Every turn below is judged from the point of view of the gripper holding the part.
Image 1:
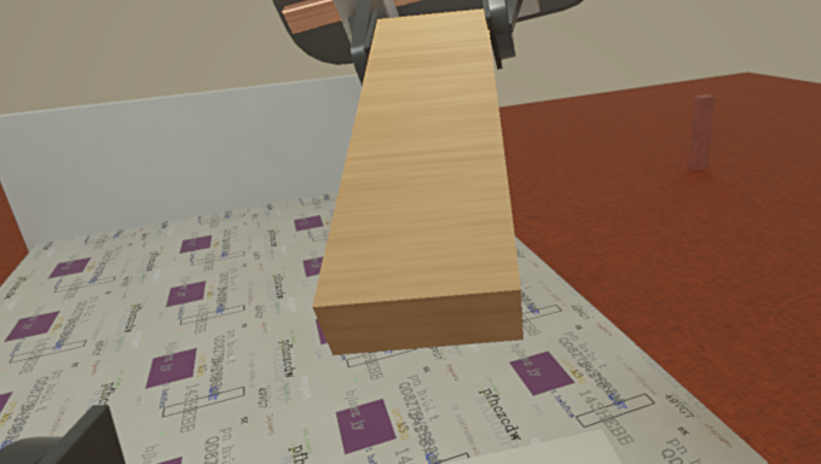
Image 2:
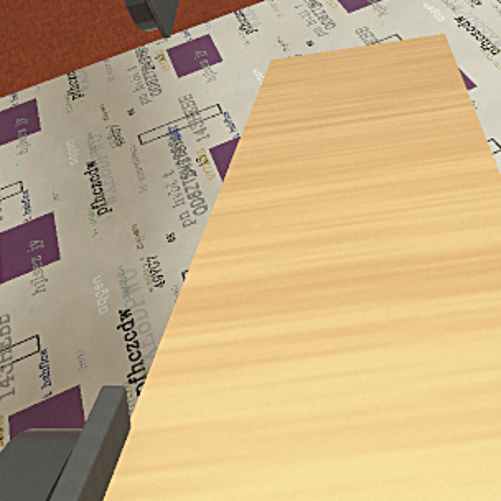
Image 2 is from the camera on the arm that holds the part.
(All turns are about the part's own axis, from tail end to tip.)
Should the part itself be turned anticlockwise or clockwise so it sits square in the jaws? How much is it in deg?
Clockwise, 8.8 degrees
